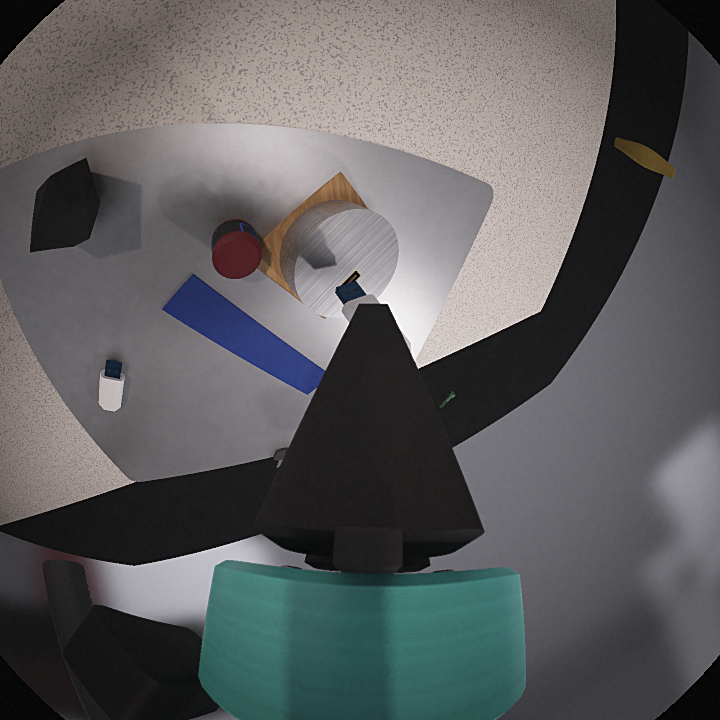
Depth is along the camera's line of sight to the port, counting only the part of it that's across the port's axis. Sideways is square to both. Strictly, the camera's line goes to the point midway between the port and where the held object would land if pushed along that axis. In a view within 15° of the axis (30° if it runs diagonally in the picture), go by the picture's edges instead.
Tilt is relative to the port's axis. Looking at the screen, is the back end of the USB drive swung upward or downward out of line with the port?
downward
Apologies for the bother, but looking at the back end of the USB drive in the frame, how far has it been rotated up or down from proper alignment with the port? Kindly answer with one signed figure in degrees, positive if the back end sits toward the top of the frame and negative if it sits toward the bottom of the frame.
-10°
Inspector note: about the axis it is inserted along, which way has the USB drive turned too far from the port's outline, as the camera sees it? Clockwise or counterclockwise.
clockwise
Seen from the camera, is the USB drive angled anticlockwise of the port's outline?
No
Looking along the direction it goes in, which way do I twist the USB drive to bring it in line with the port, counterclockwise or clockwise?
Twist it 37° counterclockwise.
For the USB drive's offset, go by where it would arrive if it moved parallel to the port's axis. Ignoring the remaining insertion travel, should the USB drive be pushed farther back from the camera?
Yes.
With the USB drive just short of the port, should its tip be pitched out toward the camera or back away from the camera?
Back away from the camera
